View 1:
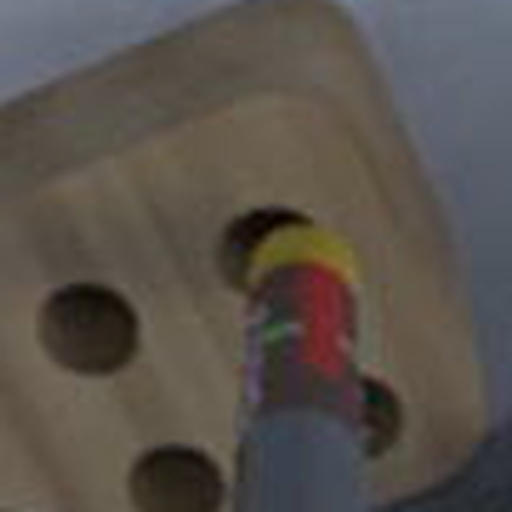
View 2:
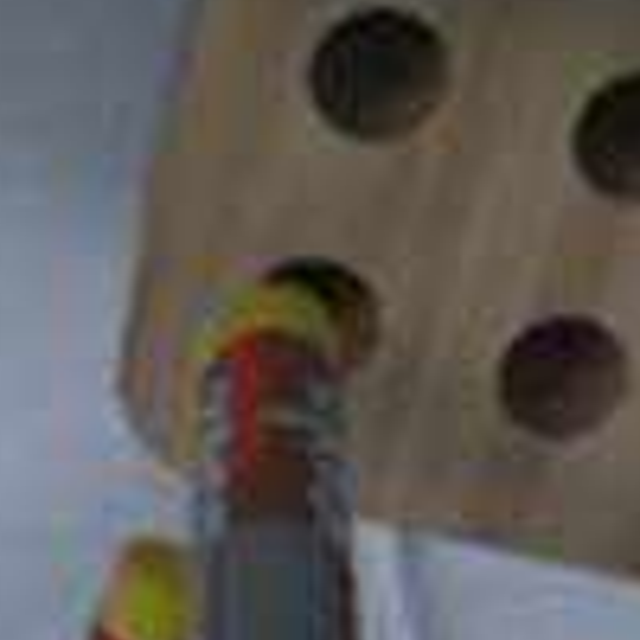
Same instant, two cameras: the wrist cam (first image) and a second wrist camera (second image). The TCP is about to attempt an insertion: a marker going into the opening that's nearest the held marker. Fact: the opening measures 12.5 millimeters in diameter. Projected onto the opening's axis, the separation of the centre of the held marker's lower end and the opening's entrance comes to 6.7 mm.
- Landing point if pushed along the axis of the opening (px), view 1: (302, 246)
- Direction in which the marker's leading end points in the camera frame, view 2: [0.00, -0.38, 0.92]
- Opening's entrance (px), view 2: (311, 322)
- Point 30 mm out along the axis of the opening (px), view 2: (320, 480)
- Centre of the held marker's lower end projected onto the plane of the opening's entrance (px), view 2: (269, 310)
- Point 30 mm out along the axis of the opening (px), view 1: (263, 379)
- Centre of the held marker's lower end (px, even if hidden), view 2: (269, 341)

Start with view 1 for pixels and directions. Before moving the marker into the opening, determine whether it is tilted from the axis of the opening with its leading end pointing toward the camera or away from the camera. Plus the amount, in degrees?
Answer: 0°
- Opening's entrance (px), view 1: (270, 256)
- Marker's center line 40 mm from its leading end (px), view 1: (300, 454)

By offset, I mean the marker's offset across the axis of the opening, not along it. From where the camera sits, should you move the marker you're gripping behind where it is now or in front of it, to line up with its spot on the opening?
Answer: Behind

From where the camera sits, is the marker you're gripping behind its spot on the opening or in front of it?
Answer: In front
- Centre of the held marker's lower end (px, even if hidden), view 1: (302, 270)

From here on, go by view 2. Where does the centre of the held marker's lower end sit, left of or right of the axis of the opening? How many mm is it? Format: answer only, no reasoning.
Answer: Left, 3.8 mm
